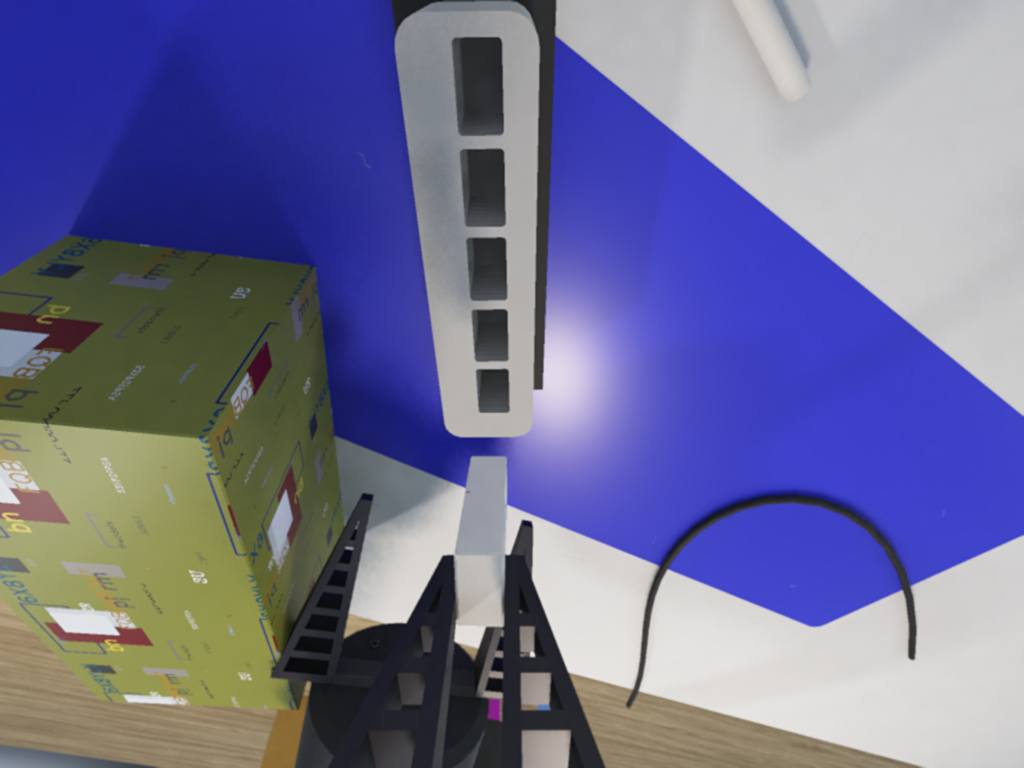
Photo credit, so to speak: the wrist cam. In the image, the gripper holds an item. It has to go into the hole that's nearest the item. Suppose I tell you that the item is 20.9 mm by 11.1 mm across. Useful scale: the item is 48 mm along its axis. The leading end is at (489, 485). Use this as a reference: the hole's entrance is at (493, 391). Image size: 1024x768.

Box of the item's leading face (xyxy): [472, 457, 505, 512]
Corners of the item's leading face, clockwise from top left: (472, 457), (504, 457), (505, 512), (474, 512)
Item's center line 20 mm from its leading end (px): (486, 522)
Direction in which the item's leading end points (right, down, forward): [0.00, -0.32, 0.95]
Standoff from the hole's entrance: 45.3 mm
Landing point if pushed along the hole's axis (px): (493, 392)

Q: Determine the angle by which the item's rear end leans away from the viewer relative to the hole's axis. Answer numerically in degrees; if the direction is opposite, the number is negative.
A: -21

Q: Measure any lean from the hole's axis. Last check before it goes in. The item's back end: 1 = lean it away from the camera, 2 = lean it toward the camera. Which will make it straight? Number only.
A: 1

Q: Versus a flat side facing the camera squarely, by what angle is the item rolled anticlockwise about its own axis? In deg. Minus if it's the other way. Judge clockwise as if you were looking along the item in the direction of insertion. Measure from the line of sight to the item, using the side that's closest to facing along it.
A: 5

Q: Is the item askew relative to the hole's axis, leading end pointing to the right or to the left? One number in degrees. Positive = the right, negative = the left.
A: 1

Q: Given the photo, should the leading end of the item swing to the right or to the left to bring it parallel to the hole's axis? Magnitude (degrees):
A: Left, 1°

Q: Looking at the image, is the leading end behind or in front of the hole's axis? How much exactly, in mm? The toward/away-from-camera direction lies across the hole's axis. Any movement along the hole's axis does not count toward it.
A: Behind, 0.2 mm
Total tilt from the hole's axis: 21°
